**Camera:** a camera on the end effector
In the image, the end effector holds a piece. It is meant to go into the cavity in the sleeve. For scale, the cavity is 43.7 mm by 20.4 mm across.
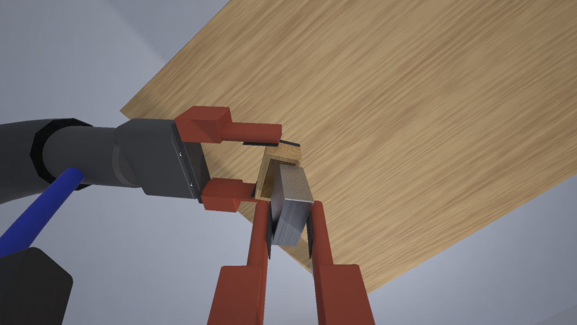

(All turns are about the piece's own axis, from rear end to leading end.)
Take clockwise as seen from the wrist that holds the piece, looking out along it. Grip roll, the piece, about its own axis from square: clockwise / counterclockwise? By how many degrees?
clockwise, 14.2 degrees
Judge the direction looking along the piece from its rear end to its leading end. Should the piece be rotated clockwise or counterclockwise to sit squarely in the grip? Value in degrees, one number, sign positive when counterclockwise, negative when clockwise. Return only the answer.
+14.2
